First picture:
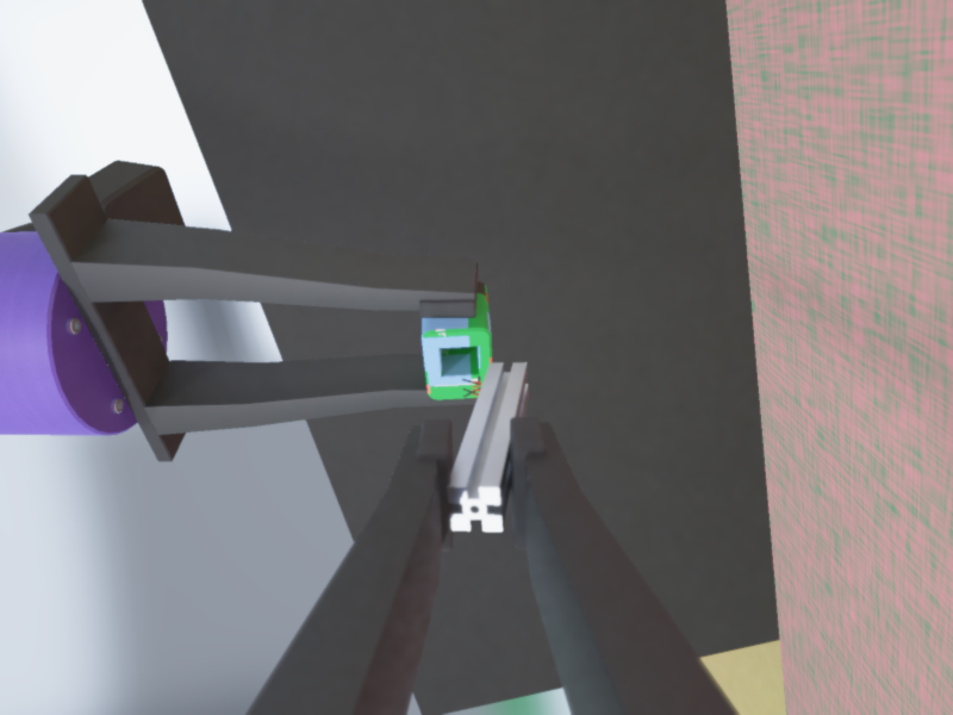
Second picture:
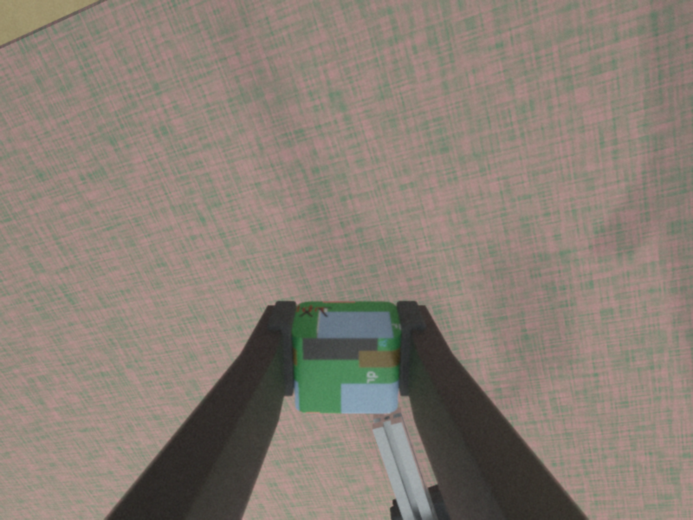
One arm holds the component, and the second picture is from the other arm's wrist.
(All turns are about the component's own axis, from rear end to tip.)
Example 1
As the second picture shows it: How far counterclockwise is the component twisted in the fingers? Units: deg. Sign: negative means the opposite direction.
-3
